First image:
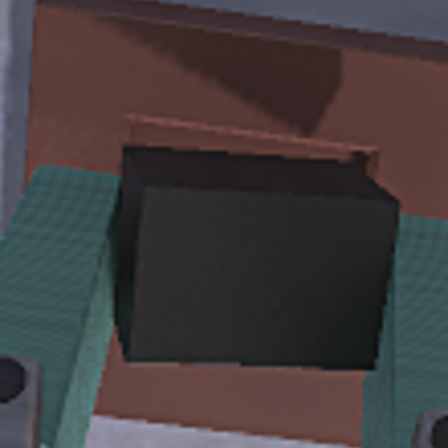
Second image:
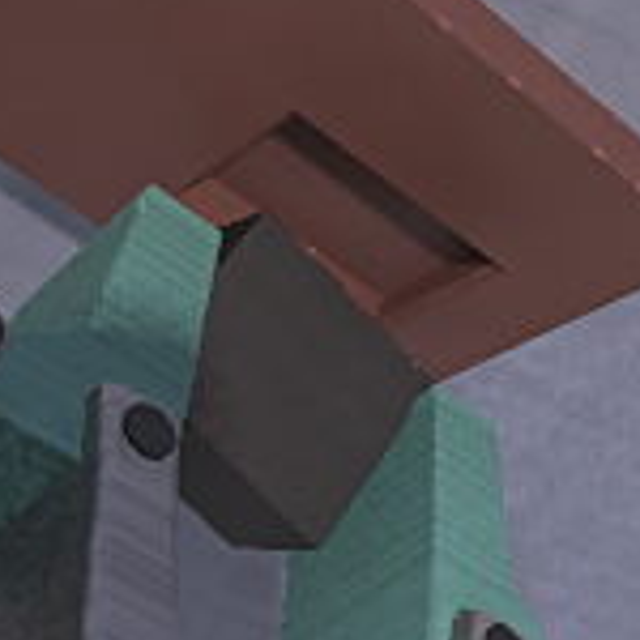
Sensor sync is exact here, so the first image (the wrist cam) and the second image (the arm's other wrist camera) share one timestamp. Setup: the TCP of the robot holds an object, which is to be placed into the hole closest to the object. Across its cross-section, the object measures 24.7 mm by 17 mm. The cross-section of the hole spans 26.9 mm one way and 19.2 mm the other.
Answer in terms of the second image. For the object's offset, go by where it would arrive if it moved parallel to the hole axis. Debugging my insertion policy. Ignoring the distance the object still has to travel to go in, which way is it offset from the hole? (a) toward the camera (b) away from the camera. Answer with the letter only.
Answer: b
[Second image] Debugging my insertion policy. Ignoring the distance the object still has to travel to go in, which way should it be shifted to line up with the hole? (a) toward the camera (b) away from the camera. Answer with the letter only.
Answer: a
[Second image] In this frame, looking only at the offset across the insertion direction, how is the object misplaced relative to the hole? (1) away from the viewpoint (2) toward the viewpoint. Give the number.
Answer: 1
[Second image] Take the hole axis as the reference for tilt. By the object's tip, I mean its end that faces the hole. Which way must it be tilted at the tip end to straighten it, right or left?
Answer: left
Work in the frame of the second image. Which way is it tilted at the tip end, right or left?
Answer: right
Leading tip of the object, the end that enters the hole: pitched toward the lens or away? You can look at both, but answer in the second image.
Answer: Toward the lens
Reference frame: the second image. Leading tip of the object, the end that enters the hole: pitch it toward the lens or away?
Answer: Away
